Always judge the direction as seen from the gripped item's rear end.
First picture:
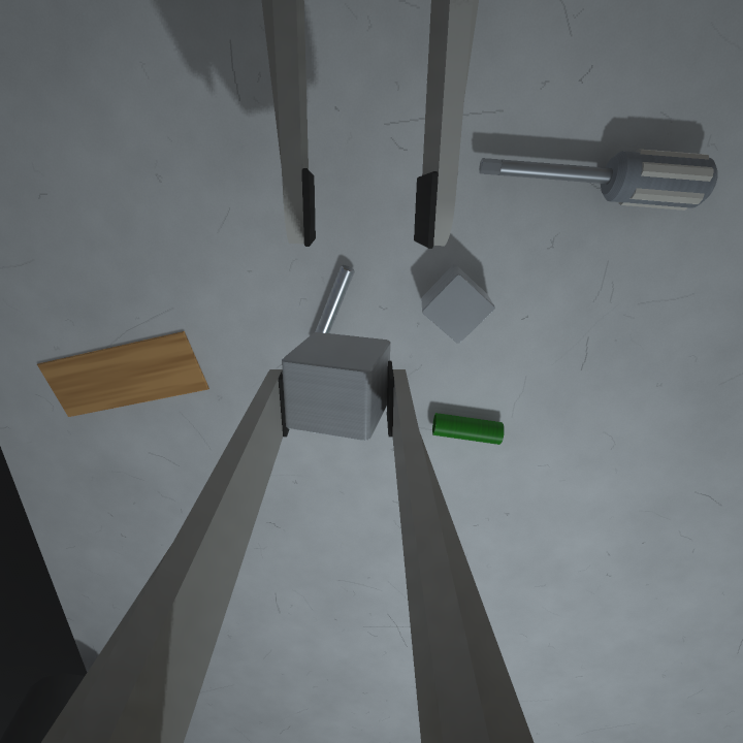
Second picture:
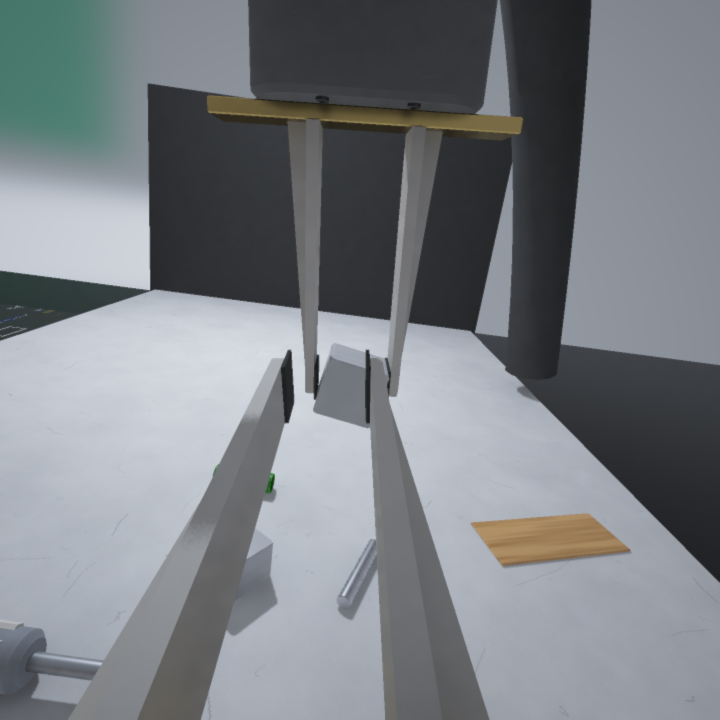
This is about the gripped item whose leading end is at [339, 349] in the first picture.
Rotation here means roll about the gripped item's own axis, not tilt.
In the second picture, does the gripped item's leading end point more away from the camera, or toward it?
Toward
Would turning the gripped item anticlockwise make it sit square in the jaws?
No
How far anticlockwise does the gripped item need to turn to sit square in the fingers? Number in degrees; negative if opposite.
-15
